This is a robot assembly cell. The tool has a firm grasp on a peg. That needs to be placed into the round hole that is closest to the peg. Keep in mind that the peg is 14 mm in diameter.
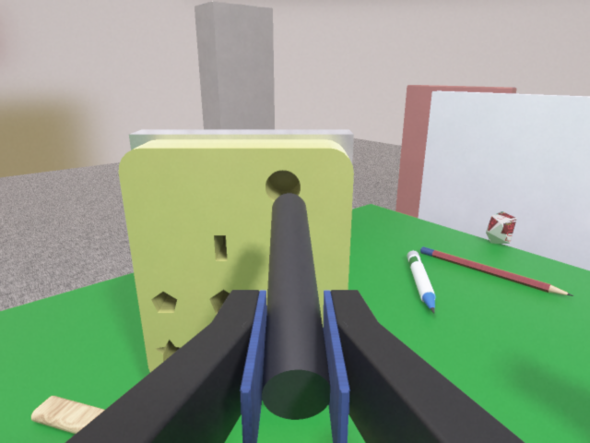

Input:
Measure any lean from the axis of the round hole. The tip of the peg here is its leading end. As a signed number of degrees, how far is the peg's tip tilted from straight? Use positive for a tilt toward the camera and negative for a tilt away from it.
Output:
+5.3°
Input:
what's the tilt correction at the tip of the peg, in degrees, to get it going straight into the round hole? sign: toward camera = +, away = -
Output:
-5.3°
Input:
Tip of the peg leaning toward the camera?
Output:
Yes
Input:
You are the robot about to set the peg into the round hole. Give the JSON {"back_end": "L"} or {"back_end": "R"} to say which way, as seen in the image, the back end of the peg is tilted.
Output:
{"back_end": "R"}
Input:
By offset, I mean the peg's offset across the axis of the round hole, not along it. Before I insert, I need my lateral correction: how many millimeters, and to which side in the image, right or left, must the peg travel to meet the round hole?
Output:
3.5 mm, left
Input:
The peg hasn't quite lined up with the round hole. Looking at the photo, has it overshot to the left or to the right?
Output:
It has overshot to the right.
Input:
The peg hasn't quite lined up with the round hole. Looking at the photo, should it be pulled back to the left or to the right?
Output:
It should be pulled back to the left.
